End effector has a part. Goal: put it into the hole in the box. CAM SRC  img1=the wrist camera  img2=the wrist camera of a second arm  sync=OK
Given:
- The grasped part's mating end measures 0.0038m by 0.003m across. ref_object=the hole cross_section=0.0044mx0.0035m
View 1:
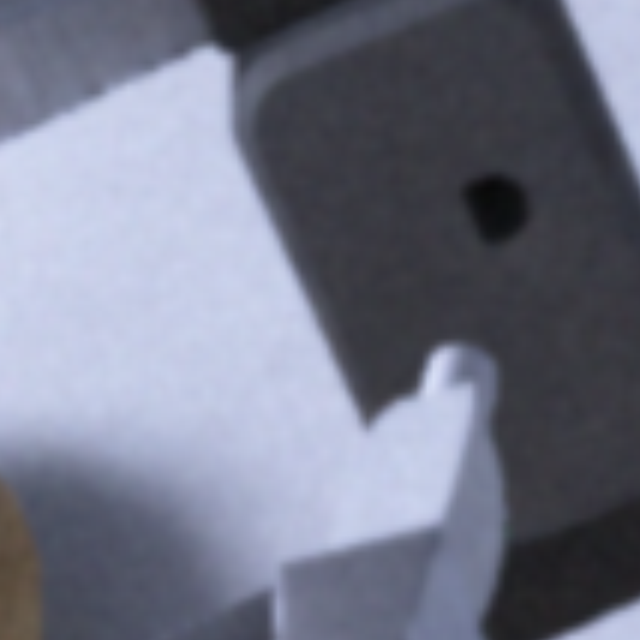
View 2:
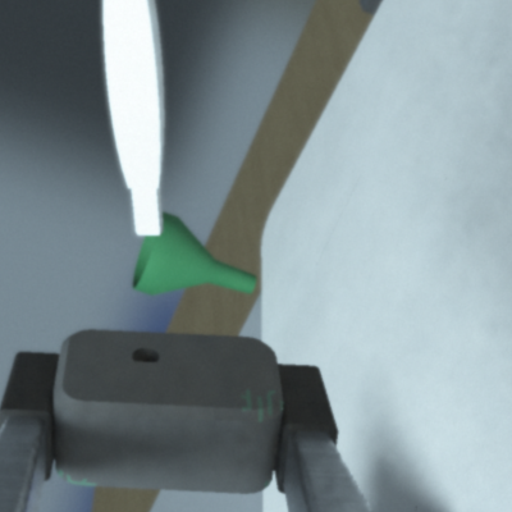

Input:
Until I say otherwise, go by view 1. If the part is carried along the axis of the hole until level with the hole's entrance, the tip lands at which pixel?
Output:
(444, 223)

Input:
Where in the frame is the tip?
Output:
(461, 378)

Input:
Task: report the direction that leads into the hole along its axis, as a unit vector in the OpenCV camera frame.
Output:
[0.02, -0.36, 0.93]

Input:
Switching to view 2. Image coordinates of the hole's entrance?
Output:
(145, 356)

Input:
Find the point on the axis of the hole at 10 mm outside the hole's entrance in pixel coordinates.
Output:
(148, 304)

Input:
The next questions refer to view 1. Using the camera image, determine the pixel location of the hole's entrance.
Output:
(492, 209)

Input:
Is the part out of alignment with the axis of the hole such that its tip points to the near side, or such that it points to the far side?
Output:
Far side

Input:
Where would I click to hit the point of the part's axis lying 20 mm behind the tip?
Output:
(427, 499)

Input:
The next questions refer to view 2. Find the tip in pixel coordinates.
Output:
(149, 230)

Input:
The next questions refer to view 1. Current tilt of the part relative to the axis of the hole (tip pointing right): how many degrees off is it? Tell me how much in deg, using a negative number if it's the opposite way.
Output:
7

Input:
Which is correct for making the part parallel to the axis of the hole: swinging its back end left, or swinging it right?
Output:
Right

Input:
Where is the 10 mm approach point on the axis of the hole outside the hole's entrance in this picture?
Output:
(501, 267)

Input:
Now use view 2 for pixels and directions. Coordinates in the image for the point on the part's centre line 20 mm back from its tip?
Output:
(138, 105)

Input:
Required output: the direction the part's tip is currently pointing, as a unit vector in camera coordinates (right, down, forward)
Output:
[0.09, 0.80, 0.59]

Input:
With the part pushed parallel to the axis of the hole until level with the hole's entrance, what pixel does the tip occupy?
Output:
(143, 368)

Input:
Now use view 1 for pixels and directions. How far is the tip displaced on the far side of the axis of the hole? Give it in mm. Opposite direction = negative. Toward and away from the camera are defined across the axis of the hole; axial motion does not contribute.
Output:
0.5

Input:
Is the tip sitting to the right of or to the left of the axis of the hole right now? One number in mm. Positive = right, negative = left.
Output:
-2.9

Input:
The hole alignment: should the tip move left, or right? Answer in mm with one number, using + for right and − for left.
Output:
2.9

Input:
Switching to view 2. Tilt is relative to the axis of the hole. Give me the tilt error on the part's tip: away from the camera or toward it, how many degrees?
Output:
Away from the camera, 5°

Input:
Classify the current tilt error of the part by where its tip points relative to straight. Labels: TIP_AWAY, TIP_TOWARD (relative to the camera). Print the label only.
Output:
TIP_AWAY
